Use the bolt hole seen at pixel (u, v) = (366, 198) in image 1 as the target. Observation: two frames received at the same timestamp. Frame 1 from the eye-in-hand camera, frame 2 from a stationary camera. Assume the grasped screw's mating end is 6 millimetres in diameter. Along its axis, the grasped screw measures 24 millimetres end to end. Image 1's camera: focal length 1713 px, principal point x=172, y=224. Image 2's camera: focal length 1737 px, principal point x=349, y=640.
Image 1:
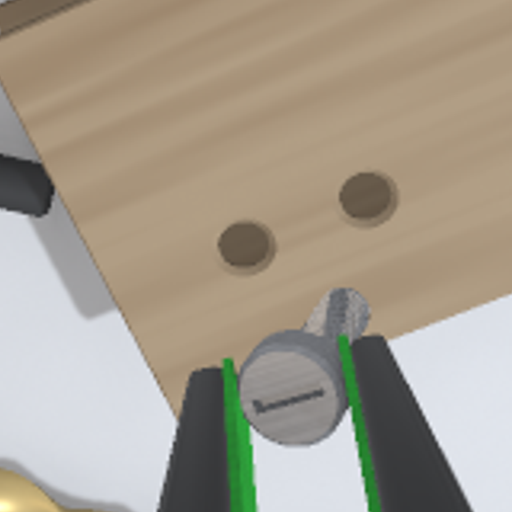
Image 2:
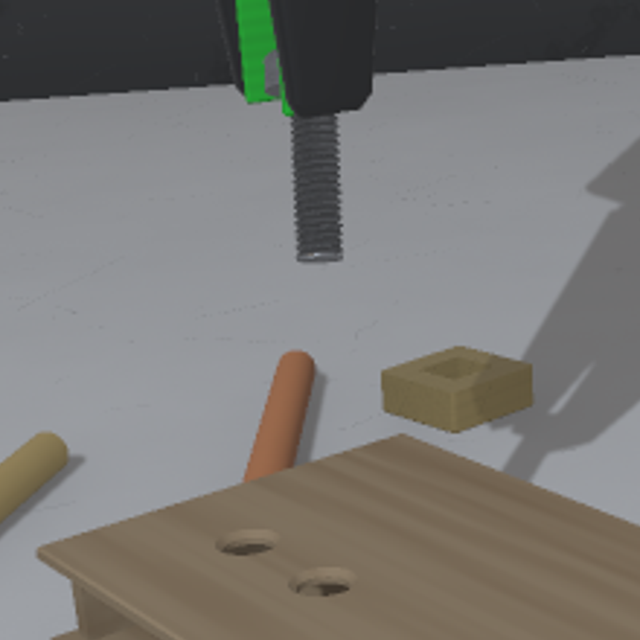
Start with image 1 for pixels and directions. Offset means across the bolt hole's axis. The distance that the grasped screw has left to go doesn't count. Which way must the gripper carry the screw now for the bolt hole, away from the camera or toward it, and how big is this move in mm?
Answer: Away from the camera, 5.4 mm.

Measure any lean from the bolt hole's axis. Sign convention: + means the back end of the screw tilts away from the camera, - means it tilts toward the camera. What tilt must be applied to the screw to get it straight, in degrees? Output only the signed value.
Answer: +10

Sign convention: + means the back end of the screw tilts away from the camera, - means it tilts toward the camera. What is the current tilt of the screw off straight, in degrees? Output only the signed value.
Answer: -10

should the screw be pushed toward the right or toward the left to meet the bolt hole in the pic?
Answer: toward the right

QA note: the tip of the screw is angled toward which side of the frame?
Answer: Right

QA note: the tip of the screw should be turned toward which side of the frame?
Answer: Left
